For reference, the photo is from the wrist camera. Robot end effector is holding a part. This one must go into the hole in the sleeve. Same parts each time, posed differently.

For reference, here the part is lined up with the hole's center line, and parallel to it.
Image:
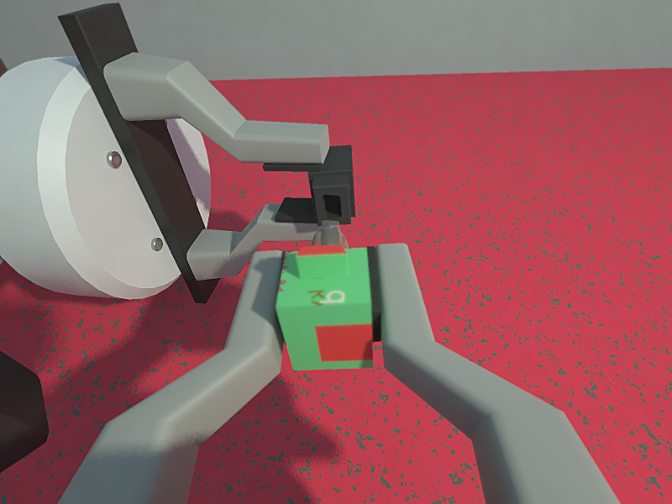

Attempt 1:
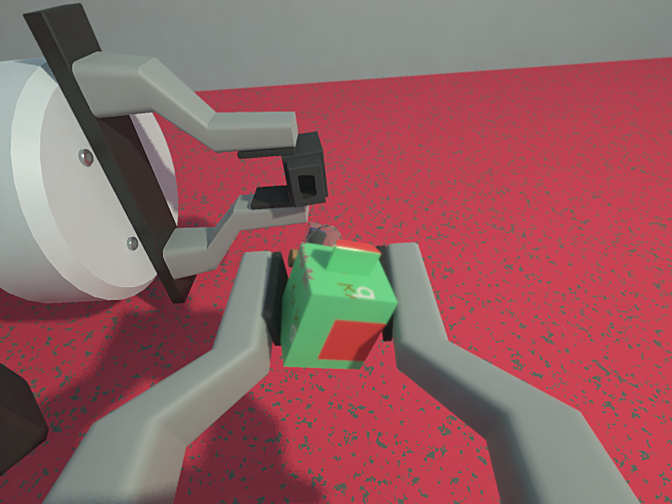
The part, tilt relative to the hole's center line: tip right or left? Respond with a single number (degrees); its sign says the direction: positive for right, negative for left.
-2.7
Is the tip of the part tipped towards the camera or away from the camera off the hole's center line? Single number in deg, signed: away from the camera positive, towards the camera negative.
0.0
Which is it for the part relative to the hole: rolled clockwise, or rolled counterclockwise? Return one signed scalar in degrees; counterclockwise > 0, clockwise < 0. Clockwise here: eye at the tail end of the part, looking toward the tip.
-23.8
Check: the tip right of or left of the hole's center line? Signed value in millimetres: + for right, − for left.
-1
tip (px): (312, 234)
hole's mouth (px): (307, 186)
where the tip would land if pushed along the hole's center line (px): (305, 192)
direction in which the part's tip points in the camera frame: [-0.19, -0.60, 0.78]

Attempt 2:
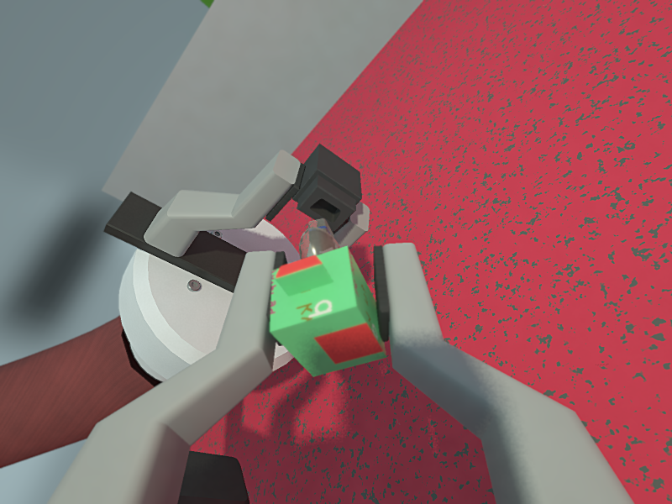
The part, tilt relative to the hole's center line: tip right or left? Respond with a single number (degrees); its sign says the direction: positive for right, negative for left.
-6.0
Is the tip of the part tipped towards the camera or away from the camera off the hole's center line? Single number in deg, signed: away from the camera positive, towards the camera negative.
-4.4
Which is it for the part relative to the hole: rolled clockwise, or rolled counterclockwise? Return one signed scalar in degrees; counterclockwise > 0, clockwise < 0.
-31.6
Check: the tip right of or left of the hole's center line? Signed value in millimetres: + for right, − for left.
-1
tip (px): (321, 229)
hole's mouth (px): (326, 210)
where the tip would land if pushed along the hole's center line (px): (323, 206)
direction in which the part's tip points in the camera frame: [-0.08, -0.70, 0.70]

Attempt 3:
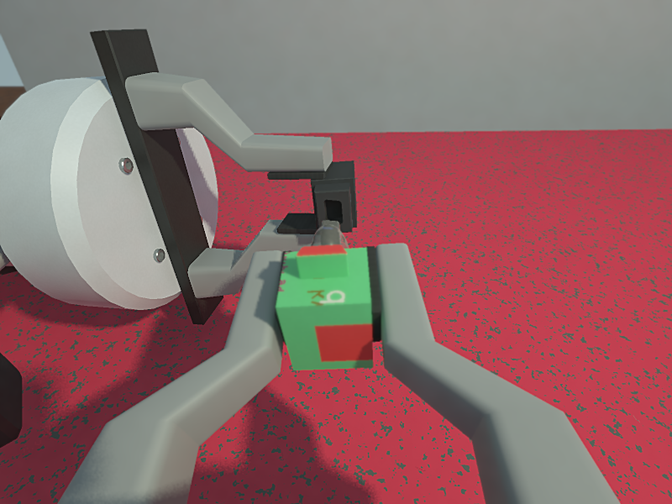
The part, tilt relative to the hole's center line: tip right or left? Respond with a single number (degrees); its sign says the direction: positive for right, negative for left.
-2.5
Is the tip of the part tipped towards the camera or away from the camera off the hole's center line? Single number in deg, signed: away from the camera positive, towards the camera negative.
-9.6
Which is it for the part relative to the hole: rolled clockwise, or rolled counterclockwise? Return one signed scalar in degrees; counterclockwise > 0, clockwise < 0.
0.0
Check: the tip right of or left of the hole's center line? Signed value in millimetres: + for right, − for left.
0
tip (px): (331, 231)
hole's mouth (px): (333, 213)
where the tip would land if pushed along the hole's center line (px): (333, 212)
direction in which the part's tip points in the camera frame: [0.02, -0.65, 0.76]

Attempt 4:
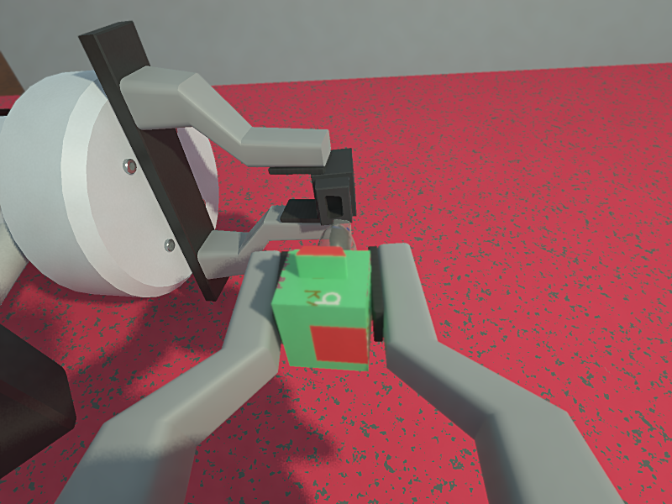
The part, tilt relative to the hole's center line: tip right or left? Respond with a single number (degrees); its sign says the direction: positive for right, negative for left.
+6.6
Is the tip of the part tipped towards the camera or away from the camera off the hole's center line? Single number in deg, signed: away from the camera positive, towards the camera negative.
-1.1
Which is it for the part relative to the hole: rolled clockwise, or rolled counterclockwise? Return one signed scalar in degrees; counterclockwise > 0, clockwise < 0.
-1.2
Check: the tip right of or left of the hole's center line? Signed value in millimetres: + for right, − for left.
+3
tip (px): (342, 230)
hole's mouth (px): (334, 207)
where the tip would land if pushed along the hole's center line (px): (342, 195)
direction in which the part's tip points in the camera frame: [0.13, -0.65, 0.74]

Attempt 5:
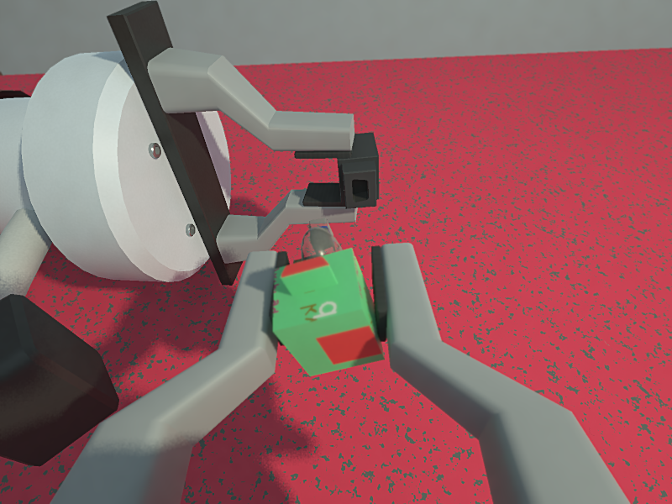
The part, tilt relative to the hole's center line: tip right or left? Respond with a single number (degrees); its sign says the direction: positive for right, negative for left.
-3.2
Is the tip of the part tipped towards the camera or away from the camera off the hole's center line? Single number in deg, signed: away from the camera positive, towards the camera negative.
-3.7
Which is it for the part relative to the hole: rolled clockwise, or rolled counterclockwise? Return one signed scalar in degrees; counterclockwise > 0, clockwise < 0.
+12.3
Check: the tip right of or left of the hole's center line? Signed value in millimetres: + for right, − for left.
-13
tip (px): (321, 228)
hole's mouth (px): (360, 190)
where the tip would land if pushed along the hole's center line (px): (321, 181)
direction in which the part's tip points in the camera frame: [-0.08, -0.72, 0.69]

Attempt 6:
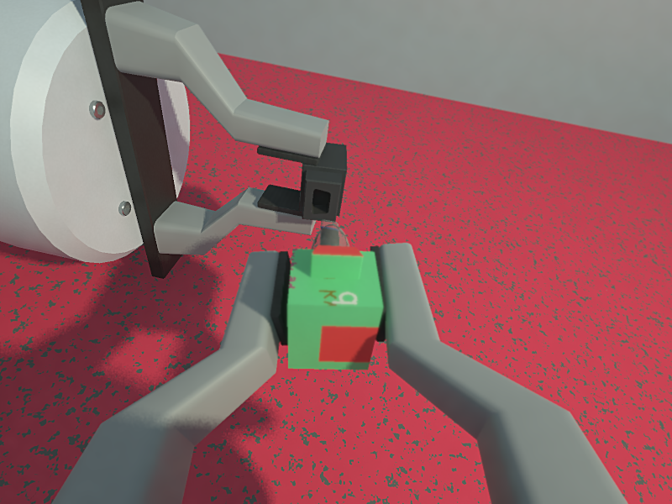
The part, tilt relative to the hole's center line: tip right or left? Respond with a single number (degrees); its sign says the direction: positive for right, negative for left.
-2.3
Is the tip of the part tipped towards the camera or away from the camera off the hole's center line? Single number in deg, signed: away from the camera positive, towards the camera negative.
-0.1
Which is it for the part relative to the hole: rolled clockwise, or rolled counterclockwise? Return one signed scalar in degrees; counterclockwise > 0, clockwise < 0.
+2.8
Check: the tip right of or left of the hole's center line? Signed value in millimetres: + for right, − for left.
+3
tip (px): (328, 231)
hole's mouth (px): (321, 202)
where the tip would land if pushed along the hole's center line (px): (329, 205)
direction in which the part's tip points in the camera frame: [-0.02, -0.65, 0.76]

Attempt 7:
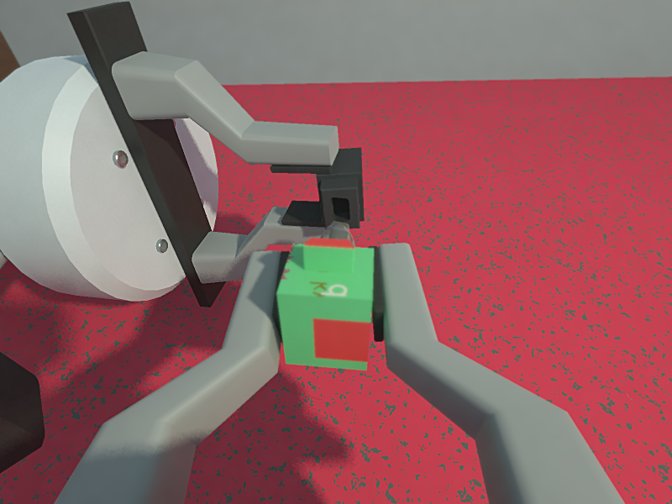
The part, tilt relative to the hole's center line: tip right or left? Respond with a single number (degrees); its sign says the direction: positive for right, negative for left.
+3.5
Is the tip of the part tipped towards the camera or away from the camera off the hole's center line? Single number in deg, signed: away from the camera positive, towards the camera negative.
+2.2
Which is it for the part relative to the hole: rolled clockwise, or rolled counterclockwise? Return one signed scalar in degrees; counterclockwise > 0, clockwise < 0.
-4.7
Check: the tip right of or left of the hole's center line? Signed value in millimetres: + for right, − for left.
0
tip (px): (340, 233)
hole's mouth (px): (340, 210)
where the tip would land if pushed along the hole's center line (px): (341, 215)
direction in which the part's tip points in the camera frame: [0.10, -0.60, 0.79]
